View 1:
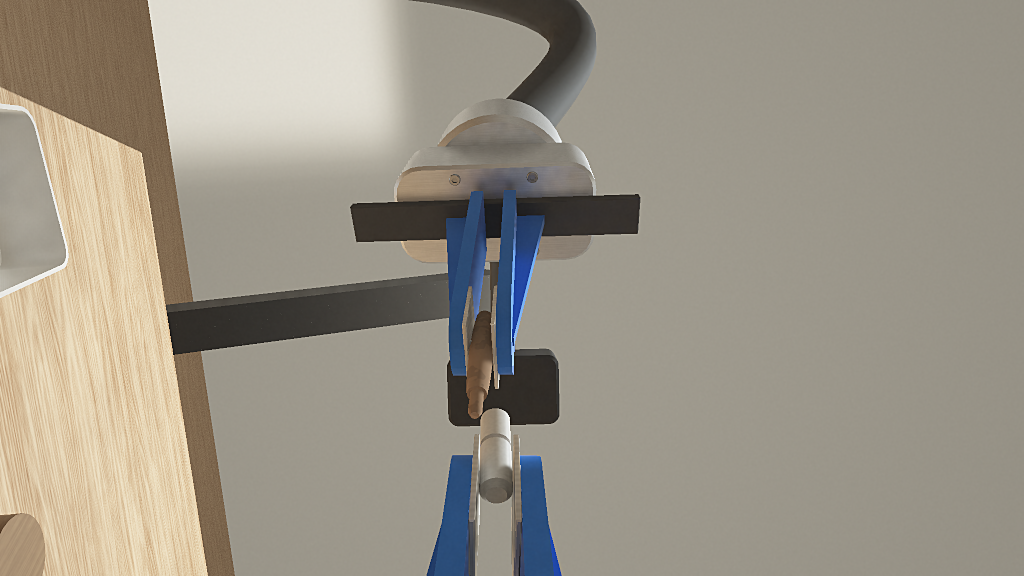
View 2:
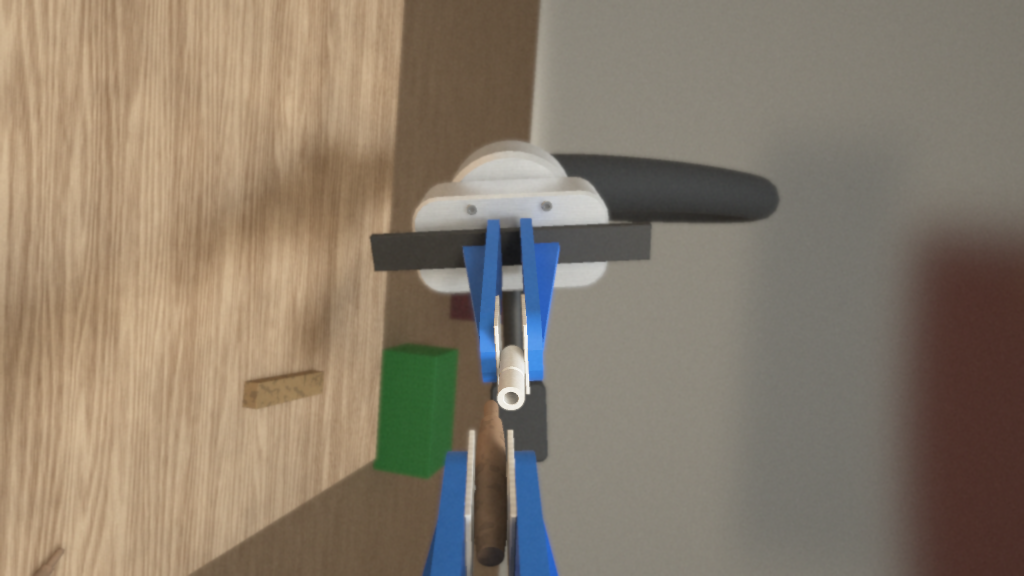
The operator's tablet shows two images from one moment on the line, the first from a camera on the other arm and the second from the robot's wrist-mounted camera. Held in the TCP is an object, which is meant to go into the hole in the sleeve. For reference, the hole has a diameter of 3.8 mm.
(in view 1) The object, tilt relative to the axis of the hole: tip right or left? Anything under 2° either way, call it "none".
Left
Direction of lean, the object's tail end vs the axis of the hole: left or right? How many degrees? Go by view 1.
Right, 2.6°
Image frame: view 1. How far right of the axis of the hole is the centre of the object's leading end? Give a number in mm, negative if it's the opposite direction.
-5
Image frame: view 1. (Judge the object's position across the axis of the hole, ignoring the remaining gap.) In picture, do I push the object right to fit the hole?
Yes
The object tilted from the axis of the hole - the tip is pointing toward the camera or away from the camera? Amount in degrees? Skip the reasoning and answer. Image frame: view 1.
Away, 3.5°
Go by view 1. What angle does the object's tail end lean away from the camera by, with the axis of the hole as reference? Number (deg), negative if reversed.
-3.5
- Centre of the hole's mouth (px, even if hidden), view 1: (495, 420)
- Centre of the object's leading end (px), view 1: (474, 415)
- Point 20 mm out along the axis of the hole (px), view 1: (494, 373)
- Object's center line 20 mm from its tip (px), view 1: (479, 366)
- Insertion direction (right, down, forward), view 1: [0.04, 0.42, -0.91]
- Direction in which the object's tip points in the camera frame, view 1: [-0.01, 0.47, -0.88]
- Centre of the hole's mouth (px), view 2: (510, 398)
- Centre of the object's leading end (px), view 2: (491, 403)
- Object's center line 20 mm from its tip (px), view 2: (491, 458)
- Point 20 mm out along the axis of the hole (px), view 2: (509, 447)
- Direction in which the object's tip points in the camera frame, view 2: [-0.03, -0.42, 0.91]
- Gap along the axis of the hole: 2 mm
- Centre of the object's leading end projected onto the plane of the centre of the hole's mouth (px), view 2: (491, 398)
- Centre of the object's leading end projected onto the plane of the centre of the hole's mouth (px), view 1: (474, 420)
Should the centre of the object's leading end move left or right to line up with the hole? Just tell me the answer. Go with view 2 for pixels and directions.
Right
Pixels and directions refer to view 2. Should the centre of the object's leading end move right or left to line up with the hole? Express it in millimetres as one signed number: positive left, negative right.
-5
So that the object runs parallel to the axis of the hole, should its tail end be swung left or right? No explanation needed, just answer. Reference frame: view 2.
Left
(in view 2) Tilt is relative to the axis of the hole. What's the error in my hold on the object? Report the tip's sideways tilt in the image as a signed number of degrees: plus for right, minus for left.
-3.0°
